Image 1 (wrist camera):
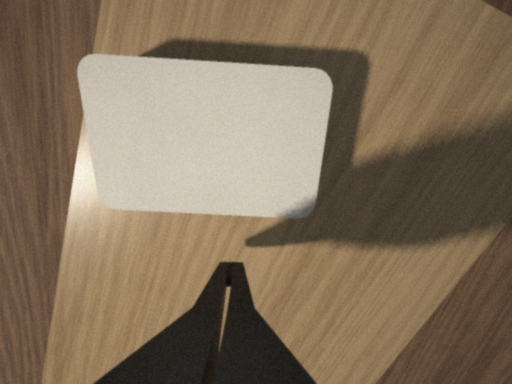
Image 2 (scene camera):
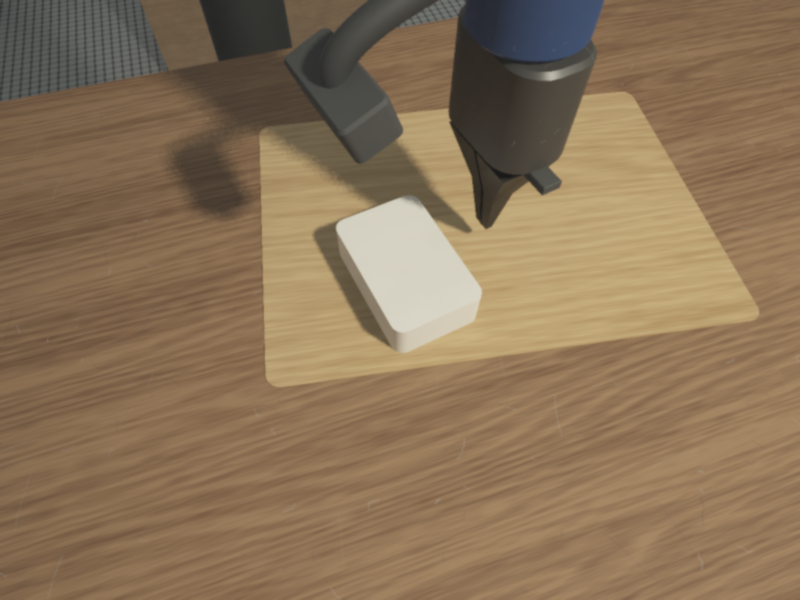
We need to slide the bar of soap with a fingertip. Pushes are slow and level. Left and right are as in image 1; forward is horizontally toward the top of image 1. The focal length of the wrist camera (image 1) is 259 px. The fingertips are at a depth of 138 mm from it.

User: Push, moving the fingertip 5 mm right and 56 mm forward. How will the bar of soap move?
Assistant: It slides, and turns counterclockwise by about 10° (seen from above).

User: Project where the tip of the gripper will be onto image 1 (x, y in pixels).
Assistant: (238, 162)

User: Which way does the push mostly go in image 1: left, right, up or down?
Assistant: up

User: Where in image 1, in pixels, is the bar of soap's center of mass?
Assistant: (212, 139)

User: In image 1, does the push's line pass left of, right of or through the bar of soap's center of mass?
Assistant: Right of it

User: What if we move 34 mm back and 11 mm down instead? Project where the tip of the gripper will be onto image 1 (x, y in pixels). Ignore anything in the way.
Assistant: (235, 299)

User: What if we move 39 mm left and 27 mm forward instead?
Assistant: (151, 219)

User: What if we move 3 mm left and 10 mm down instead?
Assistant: (228, 254)

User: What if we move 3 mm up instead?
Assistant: (231, 268)
